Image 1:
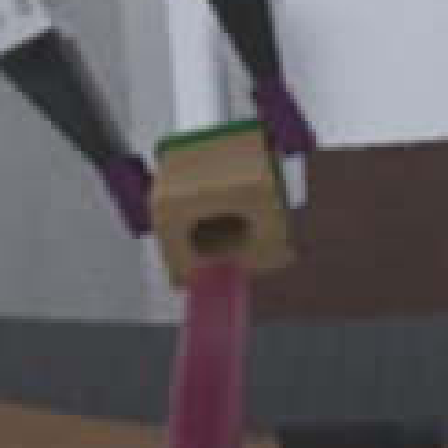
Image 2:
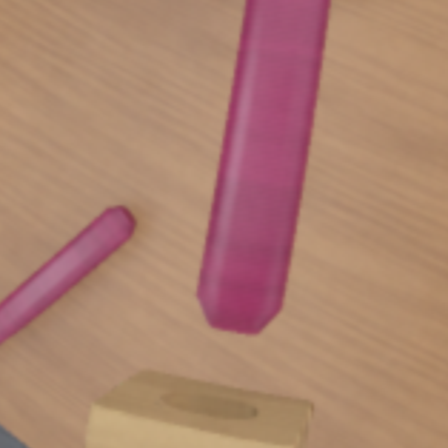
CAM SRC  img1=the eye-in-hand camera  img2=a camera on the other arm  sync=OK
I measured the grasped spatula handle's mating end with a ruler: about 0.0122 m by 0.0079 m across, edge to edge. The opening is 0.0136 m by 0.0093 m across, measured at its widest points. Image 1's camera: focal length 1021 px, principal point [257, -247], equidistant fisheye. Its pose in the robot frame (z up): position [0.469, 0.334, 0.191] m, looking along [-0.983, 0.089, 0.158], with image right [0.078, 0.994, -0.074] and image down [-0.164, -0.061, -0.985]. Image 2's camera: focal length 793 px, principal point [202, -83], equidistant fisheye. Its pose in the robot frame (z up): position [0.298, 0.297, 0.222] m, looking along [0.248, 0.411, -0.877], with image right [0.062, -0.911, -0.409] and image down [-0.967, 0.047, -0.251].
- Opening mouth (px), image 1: [220, 235]
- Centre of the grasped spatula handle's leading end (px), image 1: [219, 271]
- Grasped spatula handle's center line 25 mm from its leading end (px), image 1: [214, 326]
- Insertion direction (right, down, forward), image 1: [-0.02, 0.09, 1.00]
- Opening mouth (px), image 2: [209, 405]
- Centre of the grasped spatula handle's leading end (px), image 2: [234, 328]
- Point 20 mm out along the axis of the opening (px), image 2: [231, 267]
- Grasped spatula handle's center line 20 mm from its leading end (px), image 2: [258, 191]
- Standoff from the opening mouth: 1.08 cm
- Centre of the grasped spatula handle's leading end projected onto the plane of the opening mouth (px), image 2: [222, 399]
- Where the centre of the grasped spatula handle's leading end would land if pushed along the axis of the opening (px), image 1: [219, 251]

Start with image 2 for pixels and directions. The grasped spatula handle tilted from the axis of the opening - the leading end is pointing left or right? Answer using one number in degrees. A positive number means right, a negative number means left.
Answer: -1

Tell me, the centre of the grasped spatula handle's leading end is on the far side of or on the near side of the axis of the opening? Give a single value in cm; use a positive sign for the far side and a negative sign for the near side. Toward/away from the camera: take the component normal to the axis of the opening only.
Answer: 0.35
